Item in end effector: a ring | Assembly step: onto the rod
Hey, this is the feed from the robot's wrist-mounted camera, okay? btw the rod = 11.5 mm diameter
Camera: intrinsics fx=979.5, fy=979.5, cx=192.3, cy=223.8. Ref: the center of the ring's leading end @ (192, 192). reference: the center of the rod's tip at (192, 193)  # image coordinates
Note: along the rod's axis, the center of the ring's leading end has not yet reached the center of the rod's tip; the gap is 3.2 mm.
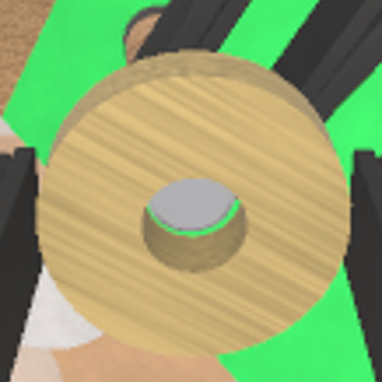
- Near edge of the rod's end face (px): (184, 157)
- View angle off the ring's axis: 25°
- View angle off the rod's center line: 25°
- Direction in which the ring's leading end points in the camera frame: [-0.02, -0.45, 0.89]
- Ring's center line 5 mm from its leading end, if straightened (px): (196, 210)
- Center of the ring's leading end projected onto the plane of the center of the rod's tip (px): (190, 181)
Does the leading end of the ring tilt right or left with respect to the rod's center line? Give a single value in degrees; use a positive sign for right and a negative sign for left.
4
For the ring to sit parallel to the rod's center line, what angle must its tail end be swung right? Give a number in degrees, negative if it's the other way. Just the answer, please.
4
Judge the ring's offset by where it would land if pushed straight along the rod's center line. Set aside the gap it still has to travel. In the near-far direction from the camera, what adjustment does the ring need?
Move it farther from the camera.
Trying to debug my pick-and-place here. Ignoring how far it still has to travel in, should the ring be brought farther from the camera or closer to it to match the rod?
Farther
